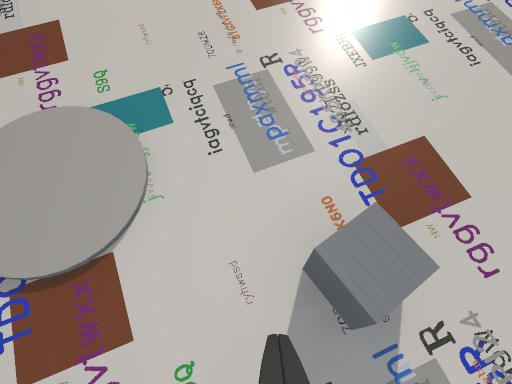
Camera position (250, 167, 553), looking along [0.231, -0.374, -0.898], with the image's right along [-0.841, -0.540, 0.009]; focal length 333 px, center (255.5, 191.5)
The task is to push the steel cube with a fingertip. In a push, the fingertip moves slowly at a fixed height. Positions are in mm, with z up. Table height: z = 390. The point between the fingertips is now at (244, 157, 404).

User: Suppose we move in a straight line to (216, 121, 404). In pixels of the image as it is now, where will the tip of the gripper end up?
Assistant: (376, 300)

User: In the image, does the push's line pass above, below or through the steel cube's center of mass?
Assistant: Below it

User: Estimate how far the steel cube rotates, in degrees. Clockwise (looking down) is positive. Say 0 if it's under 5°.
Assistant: -32

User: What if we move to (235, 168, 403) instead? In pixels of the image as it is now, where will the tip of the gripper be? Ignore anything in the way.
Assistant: (284, 377)
